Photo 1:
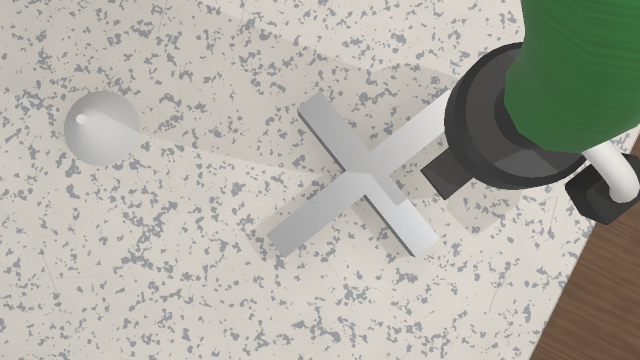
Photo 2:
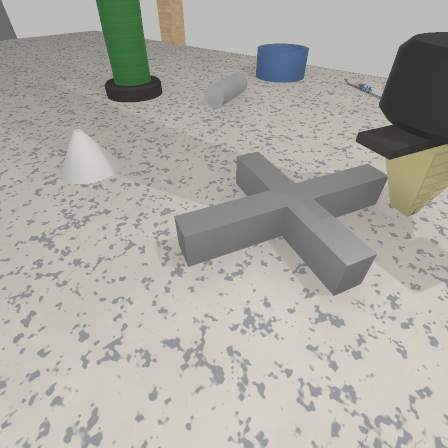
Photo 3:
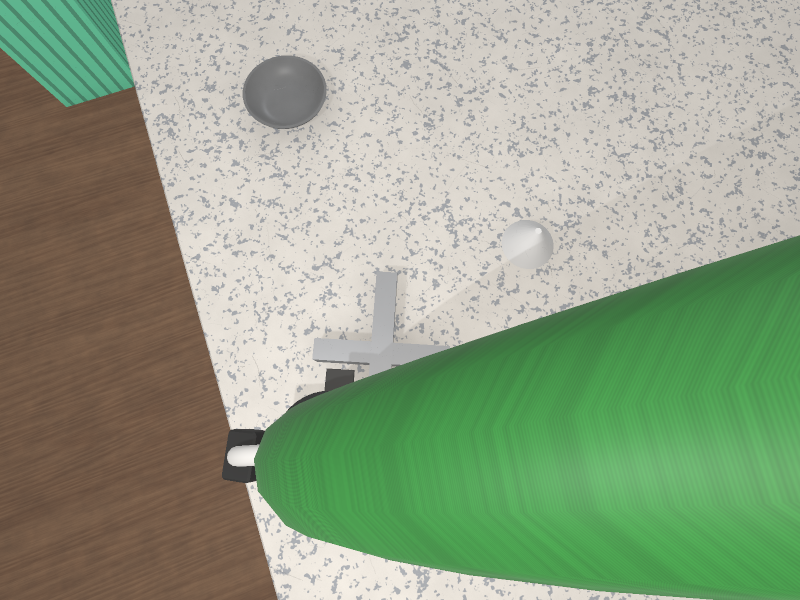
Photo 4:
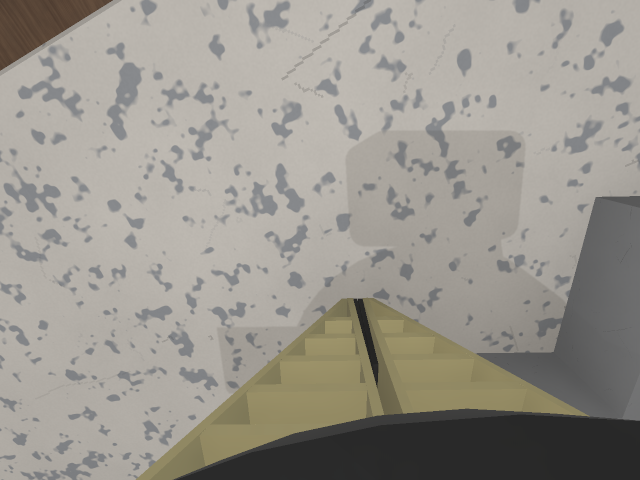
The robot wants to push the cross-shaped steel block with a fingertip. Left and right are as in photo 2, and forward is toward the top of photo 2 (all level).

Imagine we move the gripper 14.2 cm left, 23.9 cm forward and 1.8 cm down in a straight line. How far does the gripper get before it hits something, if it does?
About 1.2 cm
